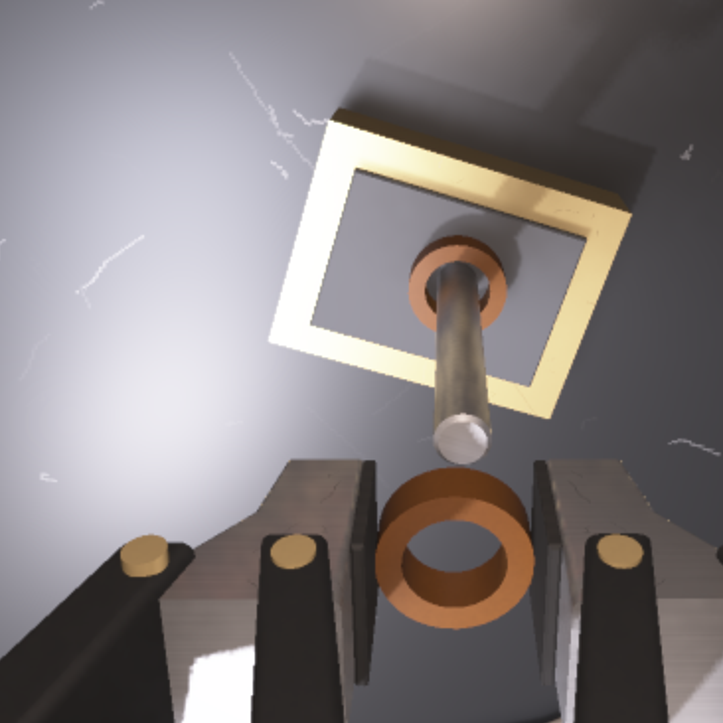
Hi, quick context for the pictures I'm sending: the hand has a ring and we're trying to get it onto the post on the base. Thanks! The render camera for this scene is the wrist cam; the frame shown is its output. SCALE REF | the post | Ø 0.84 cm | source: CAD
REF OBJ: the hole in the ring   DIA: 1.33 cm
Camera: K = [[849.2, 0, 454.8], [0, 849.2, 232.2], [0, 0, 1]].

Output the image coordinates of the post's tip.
(462, 442)
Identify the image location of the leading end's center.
(454, 530)
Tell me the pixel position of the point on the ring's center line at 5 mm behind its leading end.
(454, 556)
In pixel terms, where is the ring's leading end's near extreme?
(452, 465)
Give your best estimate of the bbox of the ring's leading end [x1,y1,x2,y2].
[379, 466, 529, 591]
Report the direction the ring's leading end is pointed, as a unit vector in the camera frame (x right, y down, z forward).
[-0.01, -0.32, 0.95]
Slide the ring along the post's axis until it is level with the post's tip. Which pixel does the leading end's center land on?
(453, 485)
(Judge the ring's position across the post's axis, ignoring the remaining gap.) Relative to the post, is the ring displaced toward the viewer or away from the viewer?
Away from the viewer
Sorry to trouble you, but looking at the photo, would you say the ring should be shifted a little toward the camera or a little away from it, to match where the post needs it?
toward
